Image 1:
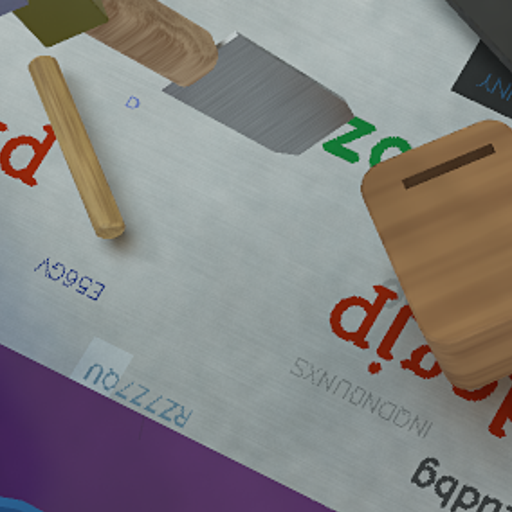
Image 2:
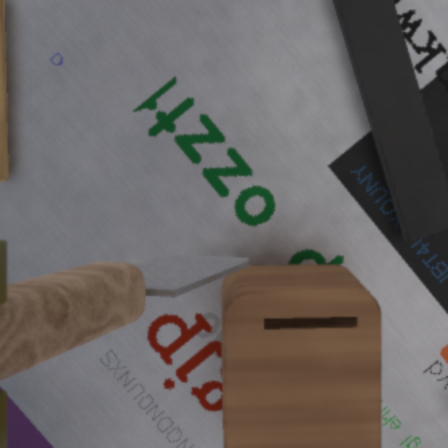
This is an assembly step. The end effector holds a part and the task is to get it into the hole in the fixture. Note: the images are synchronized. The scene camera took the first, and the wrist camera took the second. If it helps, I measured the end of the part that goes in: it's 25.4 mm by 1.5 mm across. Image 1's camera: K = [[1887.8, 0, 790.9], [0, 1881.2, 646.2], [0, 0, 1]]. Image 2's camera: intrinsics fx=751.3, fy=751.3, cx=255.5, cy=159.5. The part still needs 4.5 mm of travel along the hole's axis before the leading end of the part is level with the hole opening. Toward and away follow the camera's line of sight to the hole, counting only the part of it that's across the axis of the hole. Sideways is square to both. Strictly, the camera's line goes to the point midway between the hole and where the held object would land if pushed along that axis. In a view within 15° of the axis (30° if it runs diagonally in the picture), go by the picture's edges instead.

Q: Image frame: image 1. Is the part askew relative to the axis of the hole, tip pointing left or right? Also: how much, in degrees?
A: 21 degrees right

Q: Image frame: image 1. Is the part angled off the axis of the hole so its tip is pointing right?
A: yes

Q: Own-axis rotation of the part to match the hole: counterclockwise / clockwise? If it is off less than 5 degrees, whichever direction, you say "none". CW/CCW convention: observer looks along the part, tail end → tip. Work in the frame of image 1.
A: none

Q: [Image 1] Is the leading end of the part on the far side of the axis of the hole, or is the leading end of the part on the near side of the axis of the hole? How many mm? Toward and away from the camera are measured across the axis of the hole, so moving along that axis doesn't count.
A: 20.6 mm to the far side

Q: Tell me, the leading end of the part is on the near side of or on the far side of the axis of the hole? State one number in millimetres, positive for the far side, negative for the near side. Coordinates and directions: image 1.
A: +20.6
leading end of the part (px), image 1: (326, 135)
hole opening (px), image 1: (448, 166)
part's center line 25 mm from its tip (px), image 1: (271, 103)
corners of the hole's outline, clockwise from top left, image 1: (401, 180), (491, 143), (495, 152), (405, 189)
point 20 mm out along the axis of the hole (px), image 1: (435, 132)
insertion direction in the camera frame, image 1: [0.00, 0.20, 0.98]
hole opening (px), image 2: (311, 323)
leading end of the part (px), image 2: (214, 257)
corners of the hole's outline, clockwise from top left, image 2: (264, 318), (357, 316), (357, 327), (264, 329)
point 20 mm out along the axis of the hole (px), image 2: (321, 343)
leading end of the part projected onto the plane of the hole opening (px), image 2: (214, 254)
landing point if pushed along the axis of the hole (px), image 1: (330, 142)

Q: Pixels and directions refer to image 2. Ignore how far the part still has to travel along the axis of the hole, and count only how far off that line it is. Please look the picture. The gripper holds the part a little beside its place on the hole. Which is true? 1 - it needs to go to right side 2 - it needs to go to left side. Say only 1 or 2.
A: 1

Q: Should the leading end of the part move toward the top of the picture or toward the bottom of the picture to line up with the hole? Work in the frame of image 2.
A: down

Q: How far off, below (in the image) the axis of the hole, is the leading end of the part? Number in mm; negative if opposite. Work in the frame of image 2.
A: -20.1
